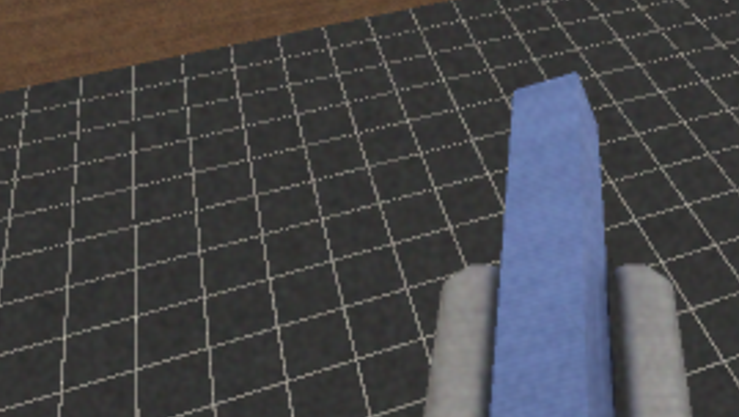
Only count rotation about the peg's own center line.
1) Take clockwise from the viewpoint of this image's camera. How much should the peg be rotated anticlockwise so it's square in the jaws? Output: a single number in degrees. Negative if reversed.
-18.9
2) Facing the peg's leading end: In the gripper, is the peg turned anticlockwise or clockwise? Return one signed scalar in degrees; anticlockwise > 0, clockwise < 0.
-18.9
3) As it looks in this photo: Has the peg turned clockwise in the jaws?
No
